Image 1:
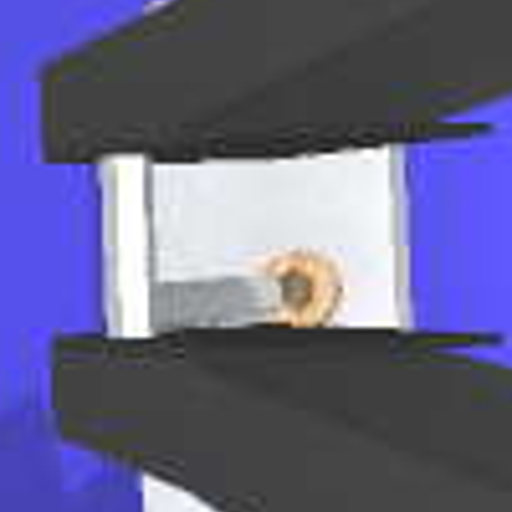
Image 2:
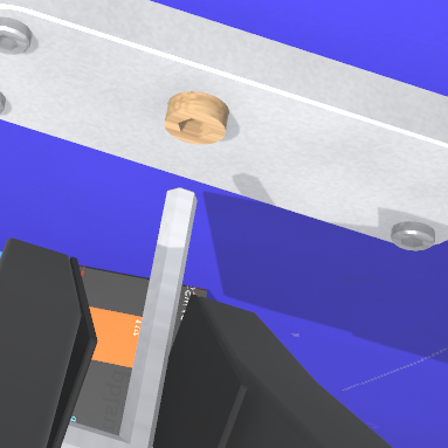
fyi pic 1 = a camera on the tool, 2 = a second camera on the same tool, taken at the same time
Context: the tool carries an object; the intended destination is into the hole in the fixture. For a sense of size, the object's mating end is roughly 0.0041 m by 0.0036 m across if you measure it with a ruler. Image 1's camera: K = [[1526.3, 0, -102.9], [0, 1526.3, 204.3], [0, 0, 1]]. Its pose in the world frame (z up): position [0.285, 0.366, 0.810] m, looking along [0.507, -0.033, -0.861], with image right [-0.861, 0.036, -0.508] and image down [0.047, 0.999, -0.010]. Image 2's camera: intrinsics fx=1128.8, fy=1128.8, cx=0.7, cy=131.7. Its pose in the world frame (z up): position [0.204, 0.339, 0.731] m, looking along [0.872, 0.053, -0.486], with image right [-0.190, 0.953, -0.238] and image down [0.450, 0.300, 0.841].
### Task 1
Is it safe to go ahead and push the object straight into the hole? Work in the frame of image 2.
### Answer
Yes. It's lined up and straight, so push it straight in.
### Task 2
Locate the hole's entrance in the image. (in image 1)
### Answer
x=294, y=291
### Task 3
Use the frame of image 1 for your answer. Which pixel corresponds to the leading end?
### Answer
x=265, y=294
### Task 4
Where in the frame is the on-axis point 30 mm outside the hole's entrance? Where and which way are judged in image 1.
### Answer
x=197, y=304
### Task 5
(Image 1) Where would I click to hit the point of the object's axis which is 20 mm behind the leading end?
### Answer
x=196, y=303
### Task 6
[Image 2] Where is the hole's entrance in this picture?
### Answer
x=194, y=128
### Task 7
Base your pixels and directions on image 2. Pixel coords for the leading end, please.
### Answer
x=182, y=194
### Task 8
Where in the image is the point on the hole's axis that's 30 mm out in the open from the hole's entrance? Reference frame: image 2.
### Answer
x=156, y=336
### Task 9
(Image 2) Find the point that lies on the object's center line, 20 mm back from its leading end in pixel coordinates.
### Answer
x=155, y=337
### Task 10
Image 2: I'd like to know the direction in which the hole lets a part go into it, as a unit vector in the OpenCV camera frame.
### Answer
[0.24, -0.84, 0.49]
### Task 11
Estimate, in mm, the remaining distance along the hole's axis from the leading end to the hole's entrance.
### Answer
10.2 mm
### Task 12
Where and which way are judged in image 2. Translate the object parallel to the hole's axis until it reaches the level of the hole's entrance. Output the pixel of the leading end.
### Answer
x=194, y=128
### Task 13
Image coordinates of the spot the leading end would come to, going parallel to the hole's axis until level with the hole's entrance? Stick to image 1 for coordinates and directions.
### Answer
x=294, y=290
